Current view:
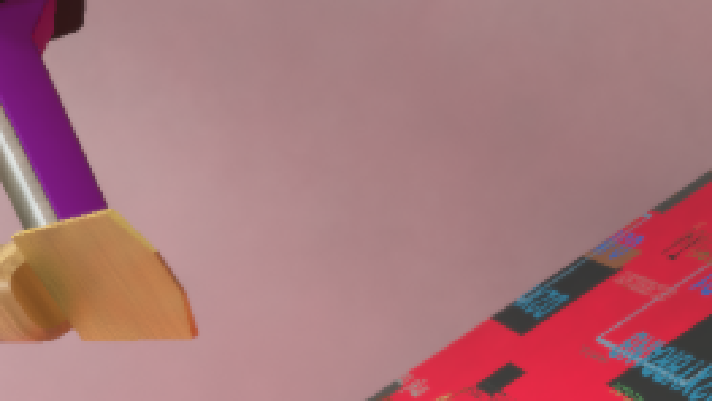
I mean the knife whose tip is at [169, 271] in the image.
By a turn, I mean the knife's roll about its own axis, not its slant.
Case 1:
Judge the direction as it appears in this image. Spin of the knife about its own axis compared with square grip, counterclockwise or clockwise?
Counterclockwise

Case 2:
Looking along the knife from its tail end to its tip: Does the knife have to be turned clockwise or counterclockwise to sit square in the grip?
Counterclockwise

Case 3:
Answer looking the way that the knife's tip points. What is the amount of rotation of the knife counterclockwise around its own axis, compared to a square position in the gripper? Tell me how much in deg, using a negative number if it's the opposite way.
-15.2
